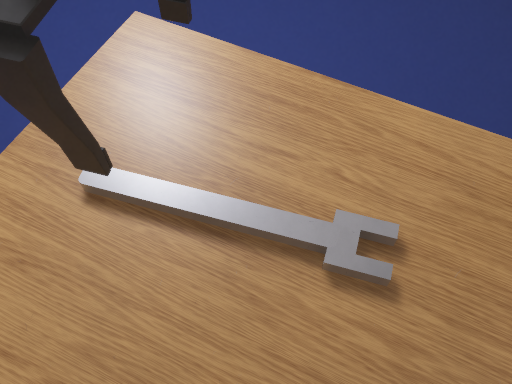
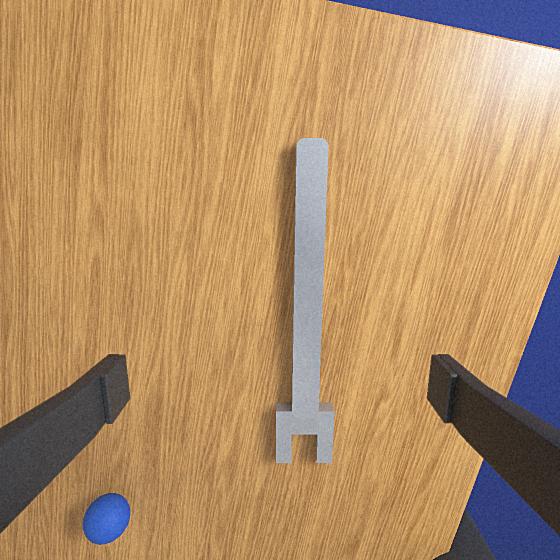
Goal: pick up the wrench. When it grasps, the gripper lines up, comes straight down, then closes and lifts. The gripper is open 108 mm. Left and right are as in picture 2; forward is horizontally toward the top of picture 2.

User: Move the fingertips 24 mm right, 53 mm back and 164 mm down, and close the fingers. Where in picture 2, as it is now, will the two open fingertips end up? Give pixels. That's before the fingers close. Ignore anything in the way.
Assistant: (242, 334) and (372, 334)

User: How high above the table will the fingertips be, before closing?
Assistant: 9 mm

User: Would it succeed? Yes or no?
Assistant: Yes

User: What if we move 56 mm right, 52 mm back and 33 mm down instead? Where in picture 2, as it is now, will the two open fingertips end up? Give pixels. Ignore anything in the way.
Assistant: (282, 439) and (506, 438)

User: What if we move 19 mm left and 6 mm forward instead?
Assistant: (72, 362) and (375, 362)
